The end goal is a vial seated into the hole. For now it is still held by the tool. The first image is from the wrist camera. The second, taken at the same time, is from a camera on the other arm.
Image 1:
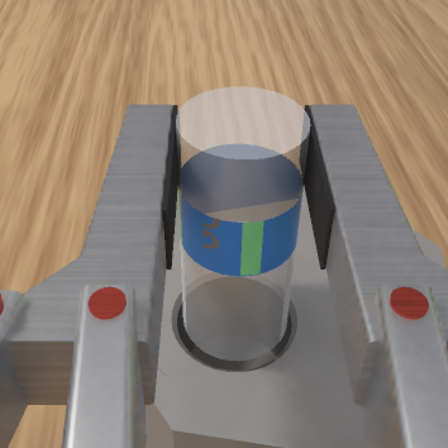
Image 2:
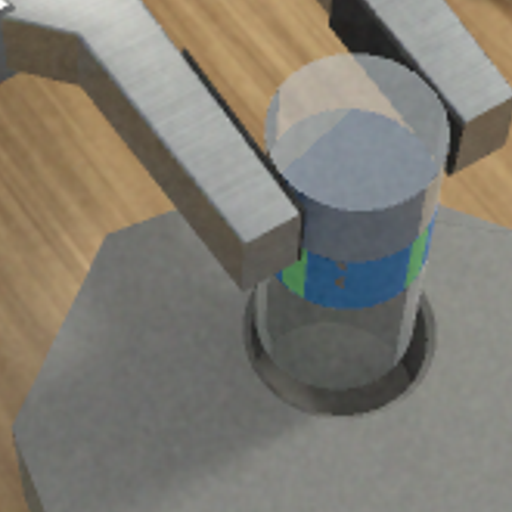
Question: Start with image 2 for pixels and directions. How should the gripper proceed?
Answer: It's lined up and straight, so push it straight in.
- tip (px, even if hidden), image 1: (235, 318)
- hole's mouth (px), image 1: (234, 316)
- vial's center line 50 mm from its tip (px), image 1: (241, 148)
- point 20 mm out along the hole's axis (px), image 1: (236, 258)
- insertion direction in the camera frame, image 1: [0.00, 0.82, 0.58]
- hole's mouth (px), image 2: (339, 330)
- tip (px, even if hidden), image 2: (334, 319)
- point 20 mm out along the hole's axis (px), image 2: (347, 270)
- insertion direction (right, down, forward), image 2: [-0.01, 0.55, 0.83]
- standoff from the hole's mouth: 1 mm
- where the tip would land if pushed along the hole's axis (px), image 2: (333, 322)
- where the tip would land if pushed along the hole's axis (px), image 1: (234, 321)
